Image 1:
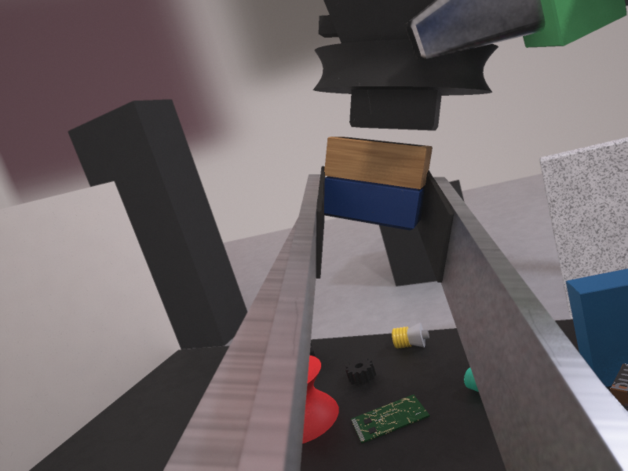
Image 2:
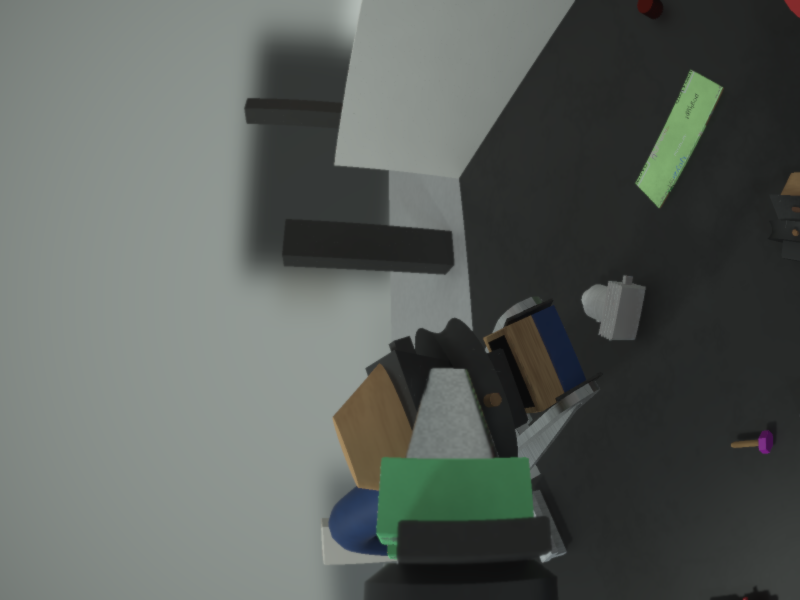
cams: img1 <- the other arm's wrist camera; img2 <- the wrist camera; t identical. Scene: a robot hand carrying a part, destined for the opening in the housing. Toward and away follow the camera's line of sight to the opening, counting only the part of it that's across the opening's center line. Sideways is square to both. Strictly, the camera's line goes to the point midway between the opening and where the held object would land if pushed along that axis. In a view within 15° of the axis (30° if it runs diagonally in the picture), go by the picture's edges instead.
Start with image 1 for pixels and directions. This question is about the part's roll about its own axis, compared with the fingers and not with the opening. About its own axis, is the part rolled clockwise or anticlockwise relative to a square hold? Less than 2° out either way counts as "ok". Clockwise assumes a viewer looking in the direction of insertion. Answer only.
clockwise
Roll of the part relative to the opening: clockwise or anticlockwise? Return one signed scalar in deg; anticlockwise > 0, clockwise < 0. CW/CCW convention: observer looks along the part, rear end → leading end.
-1
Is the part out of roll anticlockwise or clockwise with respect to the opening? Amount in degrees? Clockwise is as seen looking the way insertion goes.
1° clockwise
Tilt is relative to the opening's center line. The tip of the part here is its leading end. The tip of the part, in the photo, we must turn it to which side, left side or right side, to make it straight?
left
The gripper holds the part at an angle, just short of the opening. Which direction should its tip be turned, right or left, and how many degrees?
Left, 3 degrees
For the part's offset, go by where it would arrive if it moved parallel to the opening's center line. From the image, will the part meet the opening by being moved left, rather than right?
Yes
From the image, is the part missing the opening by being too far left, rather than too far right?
No
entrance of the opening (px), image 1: (380, 141)
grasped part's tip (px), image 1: (393, 128)
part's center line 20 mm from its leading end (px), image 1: (399, 64)
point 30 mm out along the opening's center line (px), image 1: (393, 44)
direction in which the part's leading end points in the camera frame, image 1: [-0.04, 0.97, 0.23]
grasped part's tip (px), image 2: (507, 386)
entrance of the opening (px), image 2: (511, 373)
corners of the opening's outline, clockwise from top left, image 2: (487, 342), (504, 334), (535, 406), (516, 409)
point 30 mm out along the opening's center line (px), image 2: (441, 408)
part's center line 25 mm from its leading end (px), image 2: (447, 412)
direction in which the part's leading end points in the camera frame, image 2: [0.89, -0.23, 0.40]
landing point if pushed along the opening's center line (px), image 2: (516, 381)
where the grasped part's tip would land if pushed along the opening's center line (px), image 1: (391, 142)
